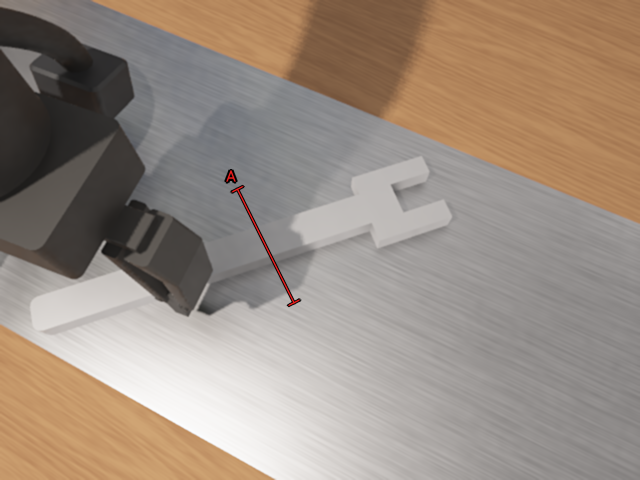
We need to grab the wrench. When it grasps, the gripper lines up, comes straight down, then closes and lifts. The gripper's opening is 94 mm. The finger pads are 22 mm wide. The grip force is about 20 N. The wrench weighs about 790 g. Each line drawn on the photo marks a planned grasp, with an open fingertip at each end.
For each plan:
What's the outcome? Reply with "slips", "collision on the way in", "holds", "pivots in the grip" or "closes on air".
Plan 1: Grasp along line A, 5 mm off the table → holds
